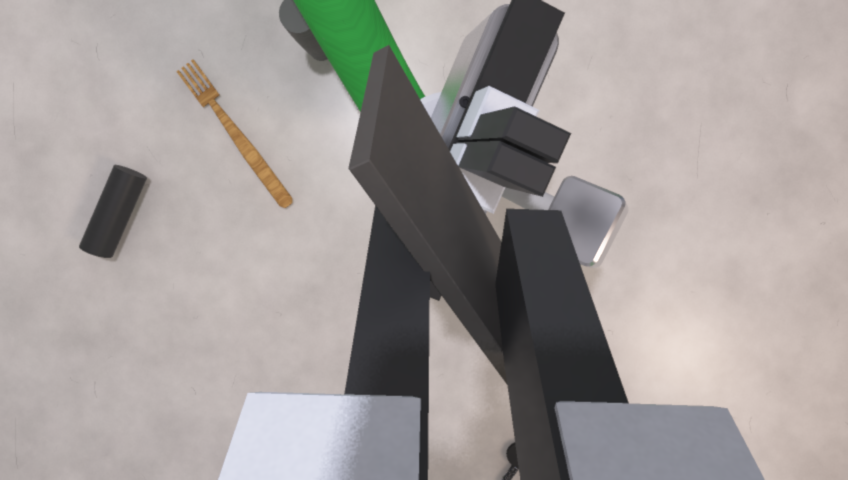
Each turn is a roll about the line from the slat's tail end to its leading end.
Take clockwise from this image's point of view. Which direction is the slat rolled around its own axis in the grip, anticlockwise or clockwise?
Anticlockwise
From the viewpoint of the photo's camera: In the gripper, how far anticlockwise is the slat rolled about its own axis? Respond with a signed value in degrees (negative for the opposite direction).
29
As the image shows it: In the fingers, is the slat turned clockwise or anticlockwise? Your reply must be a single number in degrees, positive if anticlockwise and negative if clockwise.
29
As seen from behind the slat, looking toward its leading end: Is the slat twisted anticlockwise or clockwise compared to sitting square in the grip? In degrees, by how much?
Anticlockwise, 29°
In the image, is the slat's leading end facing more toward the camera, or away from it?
Away
